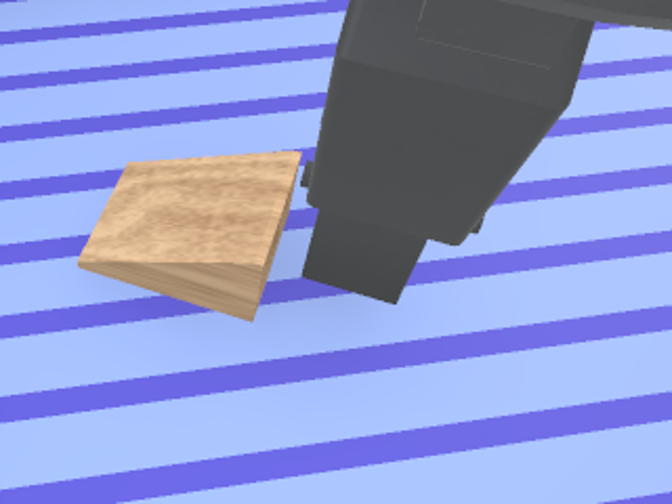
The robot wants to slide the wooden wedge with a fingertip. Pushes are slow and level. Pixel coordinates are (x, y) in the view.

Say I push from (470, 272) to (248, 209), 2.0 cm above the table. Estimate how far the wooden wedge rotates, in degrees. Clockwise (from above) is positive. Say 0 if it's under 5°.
0
